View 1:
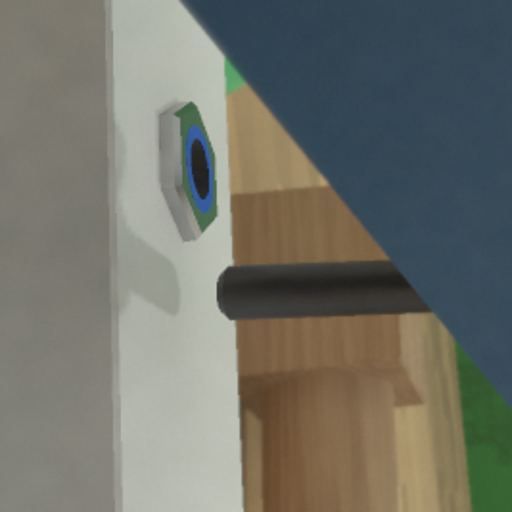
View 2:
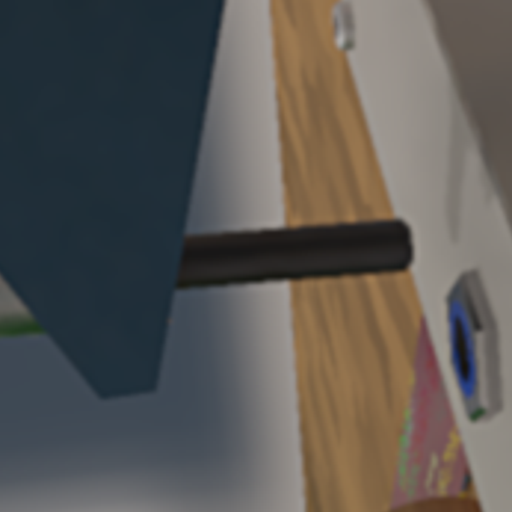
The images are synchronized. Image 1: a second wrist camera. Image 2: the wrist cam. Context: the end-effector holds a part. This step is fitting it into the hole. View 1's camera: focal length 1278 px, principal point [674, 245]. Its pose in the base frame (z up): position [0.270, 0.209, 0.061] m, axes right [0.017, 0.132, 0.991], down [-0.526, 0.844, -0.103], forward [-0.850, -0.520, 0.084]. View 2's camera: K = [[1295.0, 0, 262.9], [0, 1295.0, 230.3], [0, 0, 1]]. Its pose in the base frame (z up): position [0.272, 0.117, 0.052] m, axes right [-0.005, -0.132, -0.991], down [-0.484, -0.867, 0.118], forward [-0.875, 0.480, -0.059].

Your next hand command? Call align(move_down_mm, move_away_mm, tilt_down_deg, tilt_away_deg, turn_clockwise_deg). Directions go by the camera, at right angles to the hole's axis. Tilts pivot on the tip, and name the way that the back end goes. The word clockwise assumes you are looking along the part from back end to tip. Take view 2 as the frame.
align(7.7, -6.1, 3, -3, 0)
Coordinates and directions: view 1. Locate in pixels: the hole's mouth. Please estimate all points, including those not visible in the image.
[199, 169]
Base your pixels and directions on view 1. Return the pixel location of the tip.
[221, 293]
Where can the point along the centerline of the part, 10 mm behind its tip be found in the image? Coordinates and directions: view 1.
[362, 288]
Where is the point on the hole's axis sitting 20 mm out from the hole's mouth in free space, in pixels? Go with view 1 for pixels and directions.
[469, 143]
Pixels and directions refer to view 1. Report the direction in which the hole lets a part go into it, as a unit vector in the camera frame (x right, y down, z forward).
[-0.99, 0.10, -0.08]
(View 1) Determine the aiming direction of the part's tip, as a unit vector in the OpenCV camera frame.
[-1.00, 0.04, -0.08]
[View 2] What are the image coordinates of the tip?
[411, 244]
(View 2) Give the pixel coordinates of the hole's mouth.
[462, 349]
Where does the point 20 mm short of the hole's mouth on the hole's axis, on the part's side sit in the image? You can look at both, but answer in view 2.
[167, 386]
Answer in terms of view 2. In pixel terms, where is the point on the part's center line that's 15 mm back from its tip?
[205, 260]
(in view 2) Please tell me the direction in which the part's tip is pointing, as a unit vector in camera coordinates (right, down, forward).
[1.00, -0.08, 0.00]
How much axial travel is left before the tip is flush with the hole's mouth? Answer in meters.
0.0015 m
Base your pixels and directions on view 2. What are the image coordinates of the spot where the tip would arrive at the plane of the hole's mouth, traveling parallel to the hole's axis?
[431, 242]
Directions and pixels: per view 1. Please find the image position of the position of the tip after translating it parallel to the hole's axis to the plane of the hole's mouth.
[200, 295]
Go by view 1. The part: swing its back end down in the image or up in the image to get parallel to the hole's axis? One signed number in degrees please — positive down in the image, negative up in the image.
-4
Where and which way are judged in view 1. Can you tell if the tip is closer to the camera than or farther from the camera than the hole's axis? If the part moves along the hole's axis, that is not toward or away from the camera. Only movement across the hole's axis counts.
closer
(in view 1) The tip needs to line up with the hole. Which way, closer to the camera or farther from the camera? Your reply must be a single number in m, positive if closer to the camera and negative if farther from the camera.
-0.0035
